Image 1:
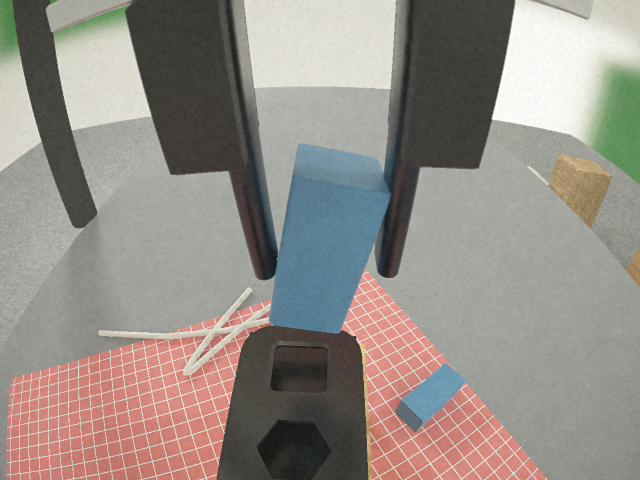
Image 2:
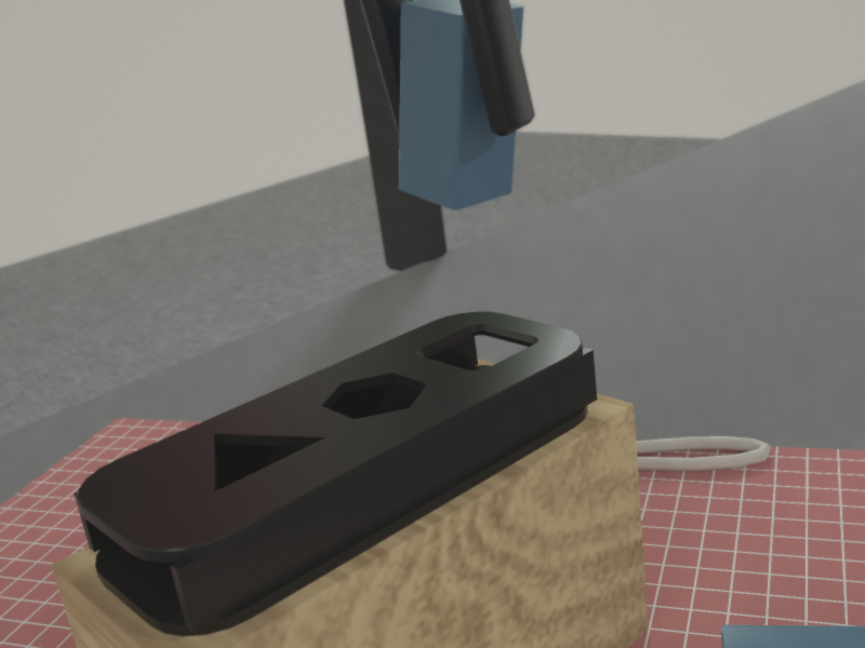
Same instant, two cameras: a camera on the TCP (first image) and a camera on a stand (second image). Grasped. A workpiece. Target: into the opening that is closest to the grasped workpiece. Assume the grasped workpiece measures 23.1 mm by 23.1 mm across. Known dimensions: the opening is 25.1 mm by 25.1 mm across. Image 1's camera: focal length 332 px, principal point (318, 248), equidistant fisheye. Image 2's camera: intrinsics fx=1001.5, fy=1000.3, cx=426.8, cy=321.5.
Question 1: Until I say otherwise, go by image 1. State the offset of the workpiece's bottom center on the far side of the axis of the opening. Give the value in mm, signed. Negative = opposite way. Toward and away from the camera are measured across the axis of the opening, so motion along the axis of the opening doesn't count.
-5
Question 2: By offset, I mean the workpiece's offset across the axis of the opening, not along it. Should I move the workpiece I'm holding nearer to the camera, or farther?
I should move it farther.
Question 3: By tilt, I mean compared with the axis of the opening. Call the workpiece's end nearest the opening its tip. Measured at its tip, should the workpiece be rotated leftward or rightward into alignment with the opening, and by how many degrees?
Rightward, 11°
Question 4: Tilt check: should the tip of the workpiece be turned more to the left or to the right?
right
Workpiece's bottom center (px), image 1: (306, 303)
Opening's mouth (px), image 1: (299, 366)
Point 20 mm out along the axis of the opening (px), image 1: (298, 341)
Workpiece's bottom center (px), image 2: (455, 190)
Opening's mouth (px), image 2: (477, 346)
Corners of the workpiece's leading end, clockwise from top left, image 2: (395, 188), (455, 171), (514, 192), (455, 211)
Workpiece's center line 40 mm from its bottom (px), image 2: (461, 42)
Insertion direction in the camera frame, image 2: [0.13, 0.93, 0.34]
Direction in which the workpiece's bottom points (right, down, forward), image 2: [-0.02, 0.89, 0.45]
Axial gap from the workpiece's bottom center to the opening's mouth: 49 mm
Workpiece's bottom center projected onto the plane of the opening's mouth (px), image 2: (475, 354)
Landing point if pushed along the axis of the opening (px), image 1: (308, 375)
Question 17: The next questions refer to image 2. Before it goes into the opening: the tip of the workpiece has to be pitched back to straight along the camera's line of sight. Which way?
Toward the lens
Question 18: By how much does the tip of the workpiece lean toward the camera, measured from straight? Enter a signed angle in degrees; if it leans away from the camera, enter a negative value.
-7°
